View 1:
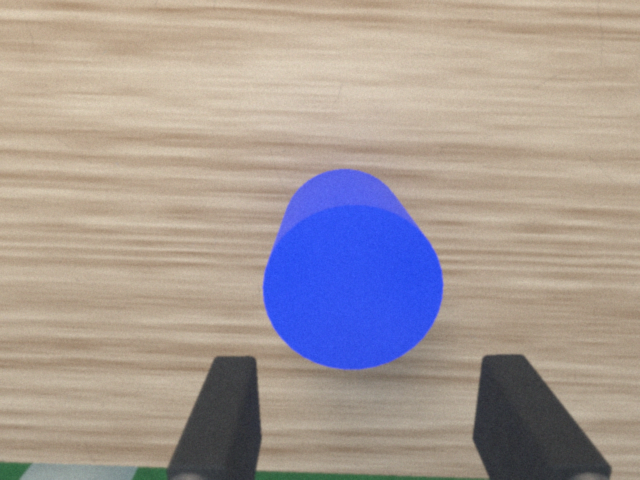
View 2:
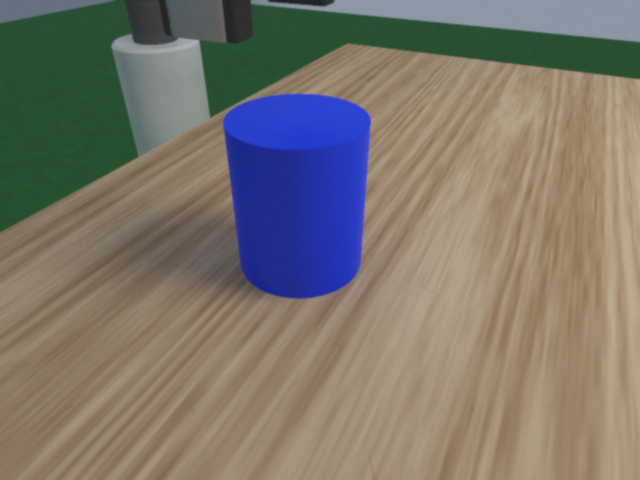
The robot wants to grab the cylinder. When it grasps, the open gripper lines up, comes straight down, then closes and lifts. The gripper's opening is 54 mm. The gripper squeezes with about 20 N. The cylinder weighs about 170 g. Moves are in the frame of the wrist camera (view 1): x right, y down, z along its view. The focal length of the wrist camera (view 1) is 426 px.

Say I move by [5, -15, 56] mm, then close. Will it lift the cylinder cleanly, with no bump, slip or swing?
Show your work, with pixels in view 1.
Open fingertips: [292, 304] and [433, 303]
Their height above the table: 48 mm
Way in: a finger hits the cylinder at [263, 299].
Answer: No
